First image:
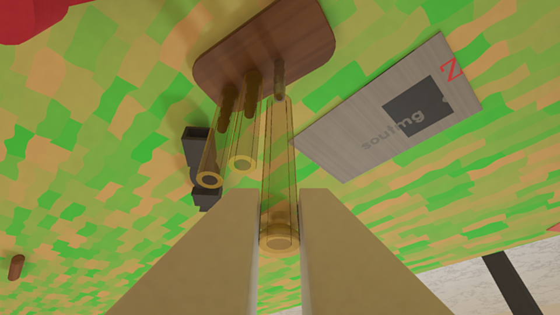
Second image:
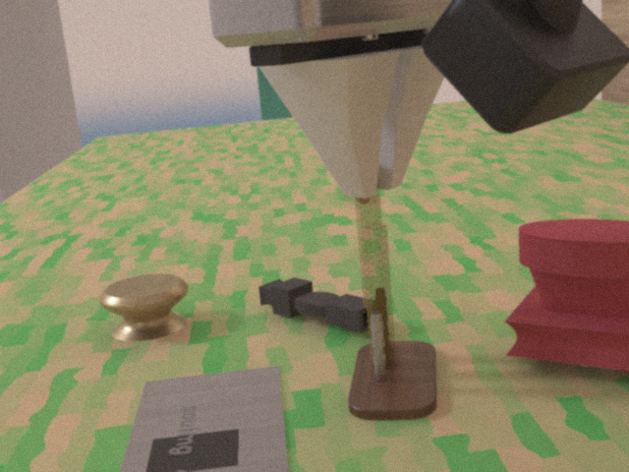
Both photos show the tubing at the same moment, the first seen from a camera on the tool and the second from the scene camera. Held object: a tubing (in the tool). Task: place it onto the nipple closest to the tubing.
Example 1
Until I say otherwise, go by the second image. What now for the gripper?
It's lined up and straight, so guide it straight on.
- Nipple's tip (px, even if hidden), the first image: [279, 98]
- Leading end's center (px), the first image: [279, 102]
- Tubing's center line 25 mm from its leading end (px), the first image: [279, 153]
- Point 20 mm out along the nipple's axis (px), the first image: [279, 134]
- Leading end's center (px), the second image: [375, 305]
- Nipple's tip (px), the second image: [375, 313]
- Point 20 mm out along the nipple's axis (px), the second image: [371, 260]
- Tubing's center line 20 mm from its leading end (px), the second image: [371, 252]
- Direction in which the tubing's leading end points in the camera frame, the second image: [0.09, 0.96, 0.26]
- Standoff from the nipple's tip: 3.0 mm
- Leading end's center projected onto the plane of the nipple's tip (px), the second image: [376, 313]
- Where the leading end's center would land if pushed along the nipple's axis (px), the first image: [279, 97]
